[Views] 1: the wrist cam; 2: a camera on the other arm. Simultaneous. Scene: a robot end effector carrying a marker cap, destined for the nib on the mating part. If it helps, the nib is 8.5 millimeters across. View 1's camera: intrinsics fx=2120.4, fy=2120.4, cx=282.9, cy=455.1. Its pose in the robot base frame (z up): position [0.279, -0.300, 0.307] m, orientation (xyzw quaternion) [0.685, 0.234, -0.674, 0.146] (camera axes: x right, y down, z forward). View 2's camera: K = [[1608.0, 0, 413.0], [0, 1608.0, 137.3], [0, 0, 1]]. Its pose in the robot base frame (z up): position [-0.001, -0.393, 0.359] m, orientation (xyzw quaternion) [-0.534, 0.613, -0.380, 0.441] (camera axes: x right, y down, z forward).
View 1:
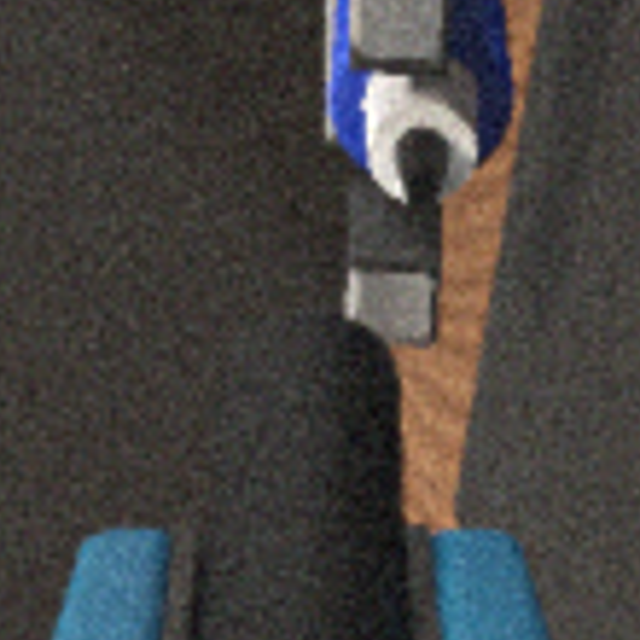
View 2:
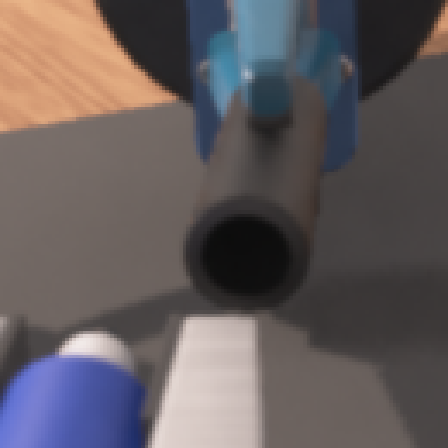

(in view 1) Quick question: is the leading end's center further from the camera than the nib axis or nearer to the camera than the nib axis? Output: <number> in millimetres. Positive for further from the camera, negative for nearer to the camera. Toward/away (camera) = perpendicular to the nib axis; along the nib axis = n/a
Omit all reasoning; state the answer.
14.2
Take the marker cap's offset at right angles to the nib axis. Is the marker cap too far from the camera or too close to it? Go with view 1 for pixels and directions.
Too far from the camera, by 14.2 mm.
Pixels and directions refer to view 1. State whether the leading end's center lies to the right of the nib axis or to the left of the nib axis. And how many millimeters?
7.3 mm left
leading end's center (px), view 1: (311, 385)
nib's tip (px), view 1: (422, 190)
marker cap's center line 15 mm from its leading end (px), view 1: (307, 504)
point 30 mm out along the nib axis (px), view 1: (426, 410)
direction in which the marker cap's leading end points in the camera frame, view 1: [0.03, -0.55, 0.84]
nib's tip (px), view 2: (105, 339)
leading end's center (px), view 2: (246, 256)
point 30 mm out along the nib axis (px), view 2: (142, 219)
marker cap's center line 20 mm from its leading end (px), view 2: (262, 184)
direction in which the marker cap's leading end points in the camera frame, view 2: [0.01, 0.33, -0.94]
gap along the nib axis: 2.7 mm
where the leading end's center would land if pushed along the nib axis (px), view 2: (244, 267)
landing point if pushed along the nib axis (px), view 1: (312, 367)
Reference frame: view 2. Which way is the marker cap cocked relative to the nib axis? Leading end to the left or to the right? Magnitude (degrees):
1.8 deg left
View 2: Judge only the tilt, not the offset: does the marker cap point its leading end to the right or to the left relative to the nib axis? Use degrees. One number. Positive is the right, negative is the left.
-1.8
